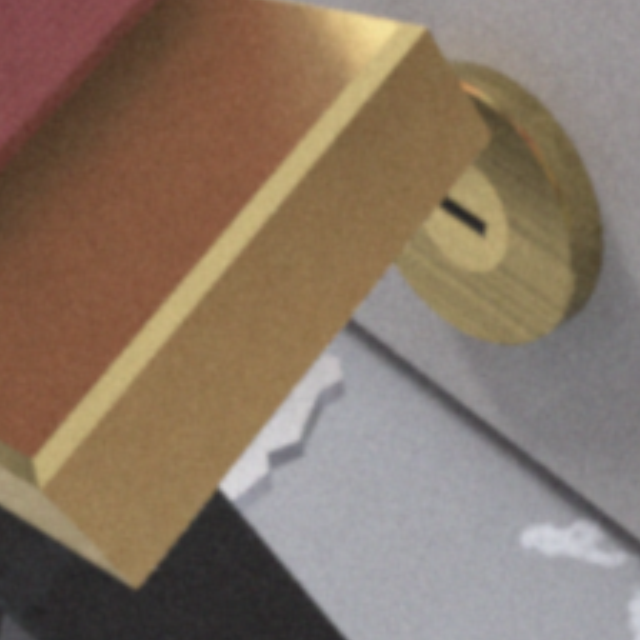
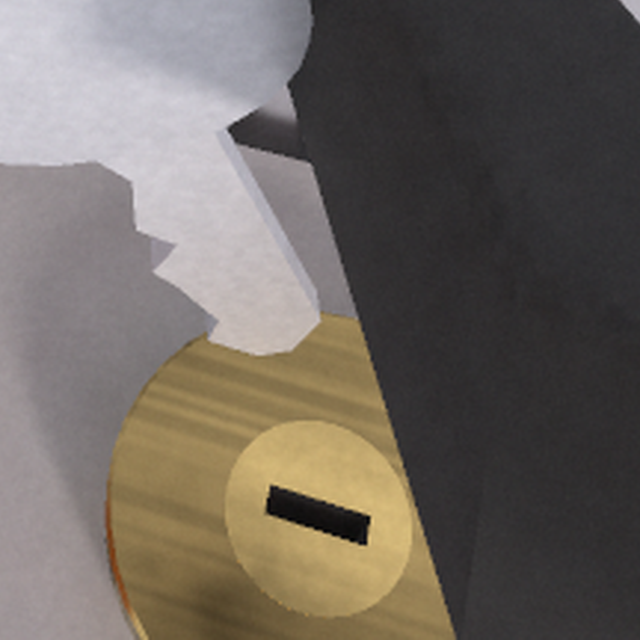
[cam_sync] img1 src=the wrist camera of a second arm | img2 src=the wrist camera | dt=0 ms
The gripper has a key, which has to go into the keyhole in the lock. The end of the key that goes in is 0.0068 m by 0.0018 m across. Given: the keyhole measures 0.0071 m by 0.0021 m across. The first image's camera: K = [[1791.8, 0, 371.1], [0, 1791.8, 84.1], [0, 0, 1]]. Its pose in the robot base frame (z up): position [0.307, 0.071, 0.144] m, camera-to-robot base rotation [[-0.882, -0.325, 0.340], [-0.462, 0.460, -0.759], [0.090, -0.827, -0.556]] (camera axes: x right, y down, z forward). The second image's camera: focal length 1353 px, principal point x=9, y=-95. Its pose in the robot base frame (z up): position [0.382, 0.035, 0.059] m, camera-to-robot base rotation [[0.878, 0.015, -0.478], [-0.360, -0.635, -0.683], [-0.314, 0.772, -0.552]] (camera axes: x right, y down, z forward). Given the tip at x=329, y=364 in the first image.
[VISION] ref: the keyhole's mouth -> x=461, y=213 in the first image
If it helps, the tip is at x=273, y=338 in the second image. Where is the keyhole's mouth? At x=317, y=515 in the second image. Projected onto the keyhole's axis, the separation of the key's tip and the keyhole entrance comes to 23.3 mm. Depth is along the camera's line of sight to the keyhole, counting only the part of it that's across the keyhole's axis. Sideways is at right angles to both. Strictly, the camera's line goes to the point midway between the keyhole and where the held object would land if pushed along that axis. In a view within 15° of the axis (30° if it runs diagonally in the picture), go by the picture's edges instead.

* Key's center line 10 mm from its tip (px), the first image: x=278, y=430
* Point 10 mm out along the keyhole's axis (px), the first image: x=390, y=252
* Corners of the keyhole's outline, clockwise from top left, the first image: x=437, y=188, x=487, y=222, x=485, y=238, x=435, y=204
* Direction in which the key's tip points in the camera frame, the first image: [0.43, -0.46, 0.78]
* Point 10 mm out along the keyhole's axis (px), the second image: x=336, y=477
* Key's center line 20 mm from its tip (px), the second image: x=164, y=168
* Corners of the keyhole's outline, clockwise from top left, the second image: x=270, y=484, x=371, y=516, x=366, y=546, x=264, y=513
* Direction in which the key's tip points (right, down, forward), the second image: [0.39, 0.62, 0.68]
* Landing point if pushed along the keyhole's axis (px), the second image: x=243, y=448
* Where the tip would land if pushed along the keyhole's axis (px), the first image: x=499, y=264
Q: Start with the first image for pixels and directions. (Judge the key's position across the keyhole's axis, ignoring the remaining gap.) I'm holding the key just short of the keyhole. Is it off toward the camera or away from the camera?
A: It's off toward the camera.
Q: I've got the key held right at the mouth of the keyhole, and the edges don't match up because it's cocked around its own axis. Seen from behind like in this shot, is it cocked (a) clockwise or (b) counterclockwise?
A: b
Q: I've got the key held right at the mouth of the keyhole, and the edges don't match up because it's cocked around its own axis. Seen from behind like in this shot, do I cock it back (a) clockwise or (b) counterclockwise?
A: a
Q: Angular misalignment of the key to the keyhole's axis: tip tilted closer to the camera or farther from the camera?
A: Farther
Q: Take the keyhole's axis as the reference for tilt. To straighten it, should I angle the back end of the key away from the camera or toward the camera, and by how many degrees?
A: Away from the camera, 13 degrees
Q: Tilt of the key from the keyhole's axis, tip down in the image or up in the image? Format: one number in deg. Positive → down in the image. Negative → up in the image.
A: -15
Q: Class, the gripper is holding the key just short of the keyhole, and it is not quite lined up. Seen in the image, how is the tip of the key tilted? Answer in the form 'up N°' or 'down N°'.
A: up 15°
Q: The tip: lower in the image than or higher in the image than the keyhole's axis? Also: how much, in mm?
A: 6 mm lower
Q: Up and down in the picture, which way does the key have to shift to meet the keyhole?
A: Up
